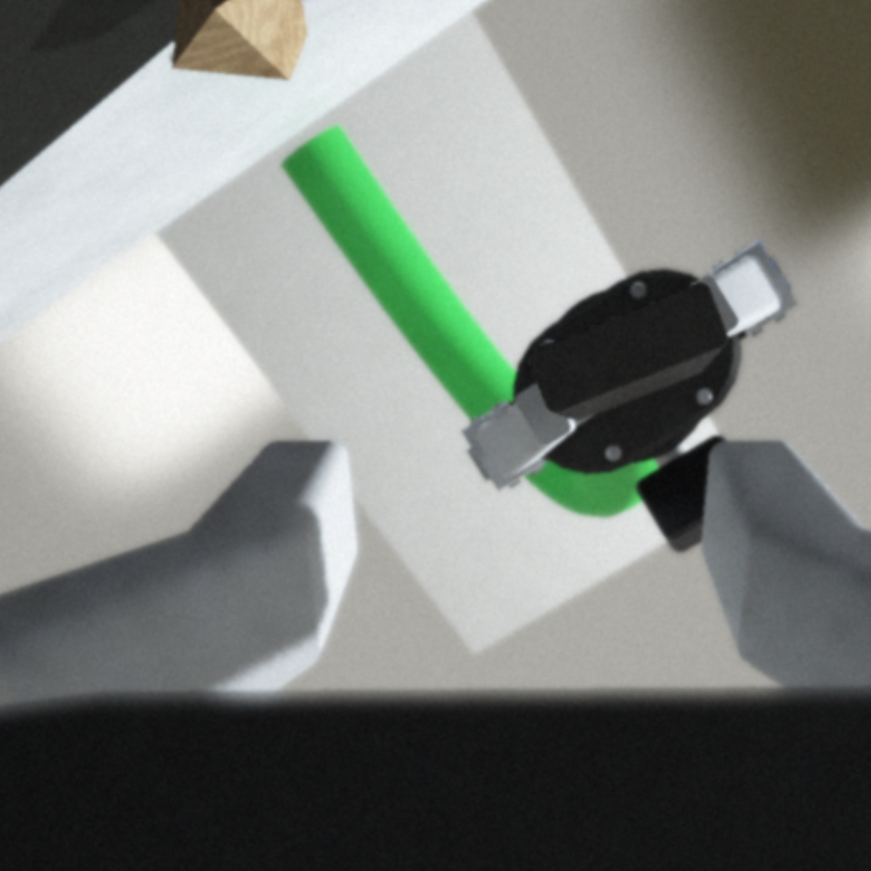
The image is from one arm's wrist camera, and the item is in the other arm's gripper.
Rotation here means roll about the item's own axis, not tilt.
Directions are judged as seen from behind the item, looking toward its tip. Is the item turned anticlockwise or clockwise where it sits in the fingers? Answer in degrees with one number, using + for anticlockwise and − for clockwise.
11
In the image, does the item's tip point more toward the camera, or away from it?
toward
